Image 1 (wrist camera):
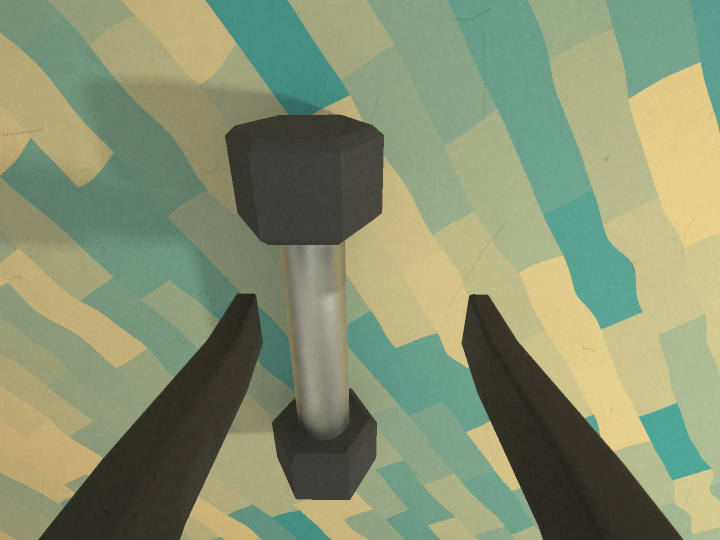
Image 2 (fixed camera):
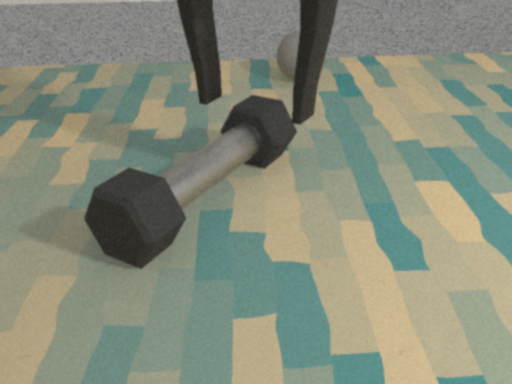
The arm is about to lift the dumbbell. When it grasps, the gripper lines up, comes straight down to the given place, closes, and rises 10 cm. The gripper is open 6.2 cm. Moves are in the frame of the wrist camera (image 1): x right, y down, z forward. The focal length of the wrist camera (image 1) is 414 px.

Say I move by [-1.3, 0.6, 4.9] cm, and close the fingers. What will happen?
It's held firmly, and lifts cleanly.

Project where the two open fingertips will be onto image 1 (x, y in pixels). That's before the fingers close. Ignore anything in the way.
[256, 320] and [403, 320]

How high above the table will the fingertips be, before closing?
1.5 cm
